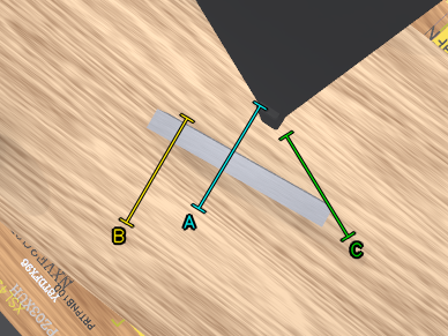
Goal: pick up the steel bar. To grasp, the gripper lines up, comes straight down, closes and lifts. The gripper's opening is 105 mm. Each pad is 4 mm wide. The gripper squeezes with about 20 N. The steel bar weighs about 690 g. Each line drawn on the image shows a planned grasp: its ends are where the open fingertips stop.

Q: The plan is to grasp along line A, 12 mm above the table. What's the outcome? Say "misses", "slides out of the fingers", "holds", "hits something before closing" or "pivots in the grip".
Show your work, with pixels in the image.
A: Open fingertips: (198, 208) and (260, 105)
Way in: clear.
The fingers overlap it by 17 mm from their tips.
Width at the pads: 17 mm
Once gripped, the pads press on it head-on.
Weight: about 690 g
Center of mass: (241, 167), 14 mm horizontally from the middle of where it's gripped
The pads can hold that.
Answer: holds
